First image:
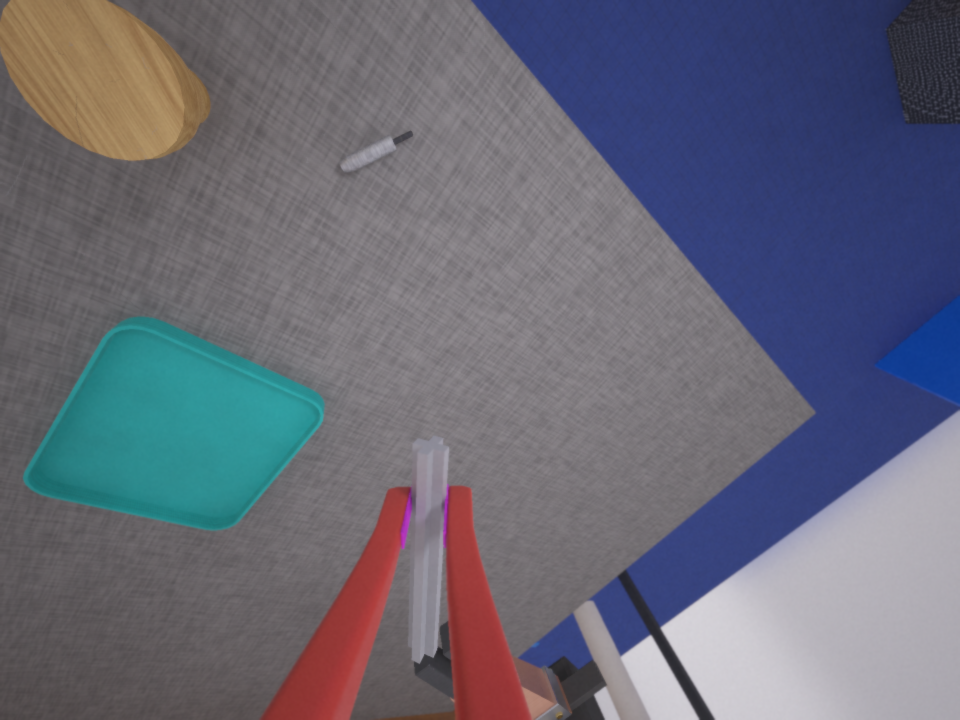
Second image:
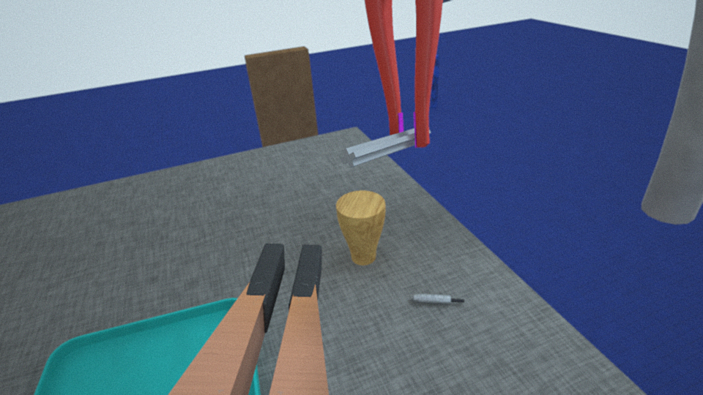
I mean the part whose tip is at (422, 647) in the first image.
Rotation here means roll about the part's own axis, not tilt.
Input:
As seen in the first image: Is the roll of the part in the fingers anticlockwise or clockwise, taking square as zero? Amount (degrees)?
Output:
23° clockwise
